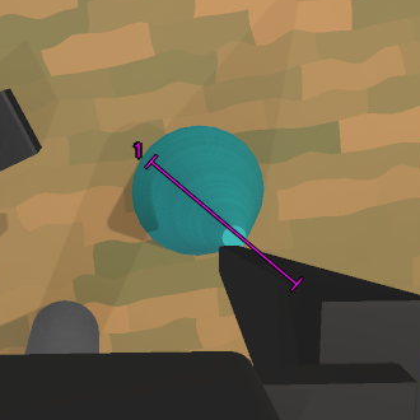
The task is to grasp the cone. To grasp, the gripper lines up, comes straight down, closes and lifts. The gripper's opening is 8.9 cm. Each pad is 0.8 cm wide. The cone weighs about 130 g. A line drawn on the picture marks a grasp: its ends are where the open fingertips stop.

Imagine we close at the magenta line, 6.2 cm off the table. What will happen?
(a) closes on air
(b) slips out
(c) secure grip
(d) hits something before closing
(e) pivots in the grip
c
